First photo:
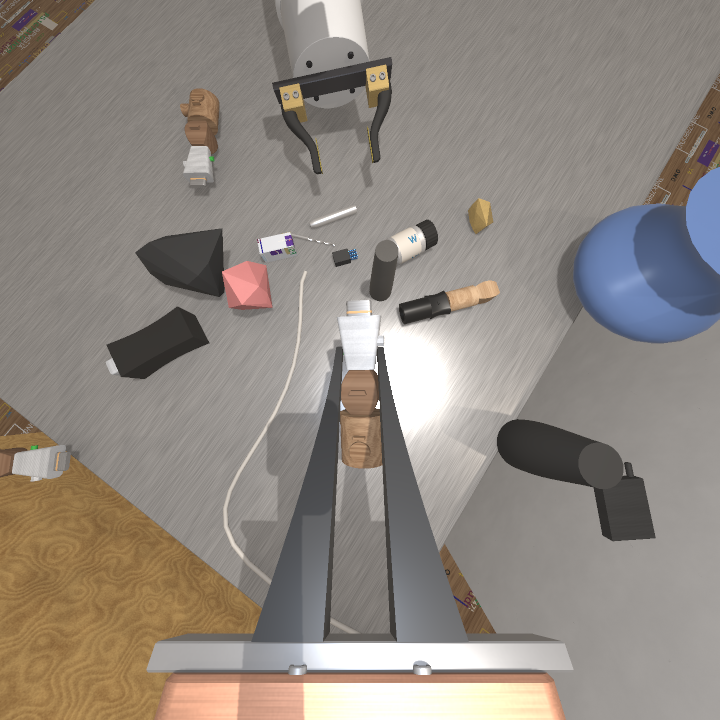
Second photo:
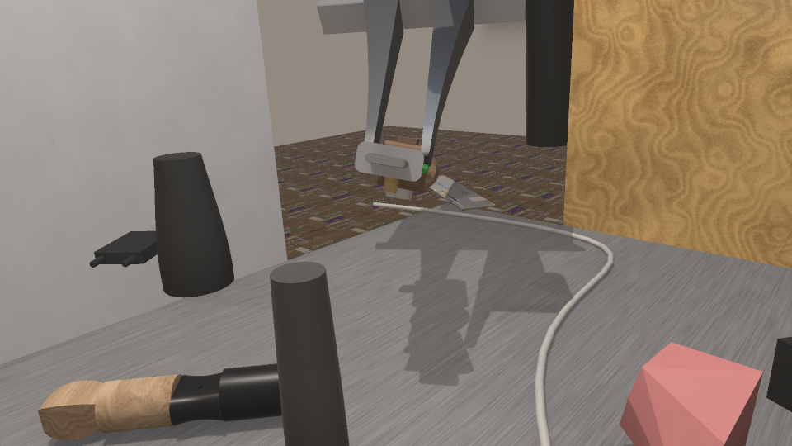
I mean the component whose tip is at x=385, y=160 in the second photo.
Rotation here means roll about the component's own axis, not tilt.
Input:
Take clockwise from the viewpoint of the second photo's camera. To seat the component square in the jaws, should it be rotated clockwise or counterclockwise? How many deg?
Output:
11 degrees counterclockwise
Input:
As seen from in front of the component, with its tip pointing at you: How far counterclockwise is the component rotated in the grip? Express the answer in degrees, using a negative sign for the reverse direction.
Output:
-11
